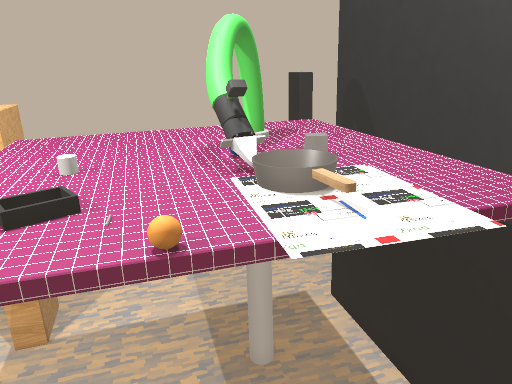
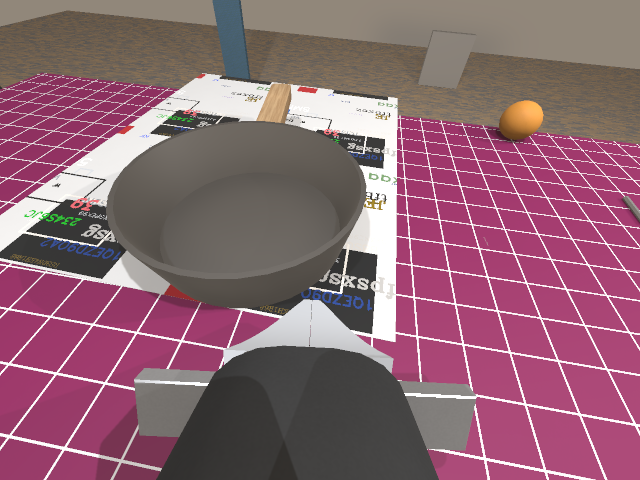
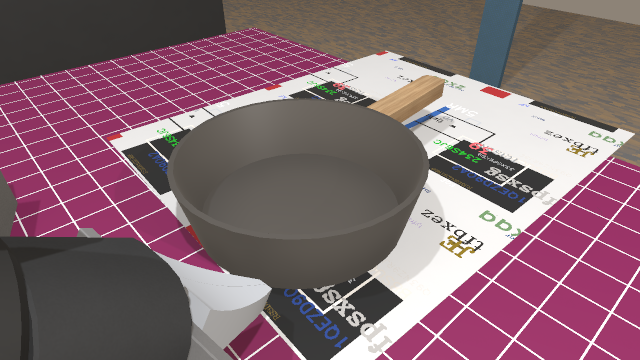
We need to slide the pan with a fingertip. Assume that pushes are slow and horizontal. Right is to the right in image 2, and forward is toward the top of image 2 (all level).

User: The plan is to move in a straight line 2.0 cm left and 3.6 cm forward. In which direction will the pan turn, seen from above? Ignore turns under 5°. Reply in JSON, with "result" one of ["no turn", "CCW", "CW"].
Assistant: {"result": "no turn"}
